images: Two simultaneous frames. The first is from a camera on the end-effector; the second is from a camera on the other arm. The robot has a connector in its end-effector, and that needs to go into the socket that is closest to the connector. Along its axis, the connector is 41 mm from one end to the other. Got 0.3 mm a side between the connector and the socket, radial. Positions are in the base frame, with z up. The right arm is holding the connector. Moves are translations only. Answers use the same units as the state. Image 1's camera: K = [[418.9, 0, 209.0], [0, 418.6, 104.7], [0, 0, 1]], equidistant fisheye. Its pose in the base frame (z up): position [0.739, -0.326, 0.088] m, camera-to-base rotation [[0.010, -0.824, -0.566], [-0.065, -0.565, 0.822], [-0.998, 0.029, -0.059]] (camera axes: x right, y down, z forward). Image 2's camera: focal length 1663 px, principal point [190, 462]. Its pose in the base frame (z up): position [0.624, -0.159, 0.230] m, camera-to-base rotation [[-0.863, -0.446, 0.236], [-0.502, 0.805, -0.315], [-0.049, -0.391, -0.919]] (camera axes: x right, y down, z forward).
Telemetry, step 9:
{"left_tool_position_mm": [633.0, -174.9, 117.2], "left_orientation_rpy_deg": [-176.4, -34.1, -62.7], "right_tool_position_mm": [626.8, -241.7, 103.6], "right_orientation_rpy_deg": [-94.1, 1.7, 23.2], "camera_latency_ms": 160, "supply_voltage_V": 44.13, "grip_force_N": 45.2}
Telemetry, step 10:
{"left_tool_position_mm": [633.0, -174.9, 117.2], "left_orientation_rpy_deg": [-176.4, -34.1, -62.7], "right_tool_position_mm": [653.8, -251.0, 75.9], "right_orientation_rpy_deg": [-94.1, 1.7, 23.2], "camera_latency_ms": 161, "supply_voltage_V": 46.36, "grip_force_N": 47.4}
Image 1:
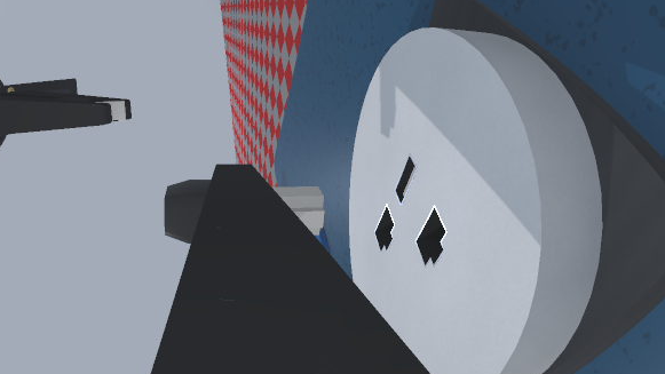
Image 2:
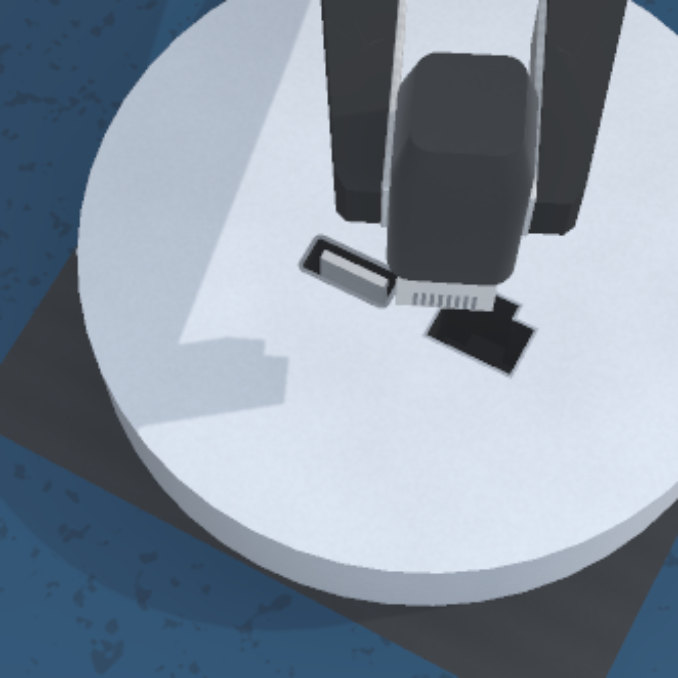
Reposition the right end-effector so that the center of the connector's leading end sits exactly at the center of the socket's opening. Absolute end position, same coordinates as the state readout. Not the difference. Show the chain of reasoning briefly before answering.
Now at [653.8, -251.0, 75.9]
Move by [-4.1, -5.9, -18.8]
x: 653.8 - 4.1 = 649.7
y: -251.0 - 5.9 = -256.9
z: 75.9 - 18.8 = 57.1
=> [649.7, -256.9, 57.1]

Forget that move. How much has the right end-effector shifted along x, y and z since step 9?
[27.0, -9.3, -27.7]

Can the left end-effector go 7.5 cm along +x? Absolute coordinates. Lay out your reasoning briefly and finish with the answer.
Now at [633.0, -174.9, 117.2]
Move by [75.0, 0.0, 0.0]
x: 633.0 + 75.0 = 708.0
y: -174.9 + 0.0 = -174.9
z: 117.2 + 0.0 = 117.2
=> [708.0, -174.9, 117.2]
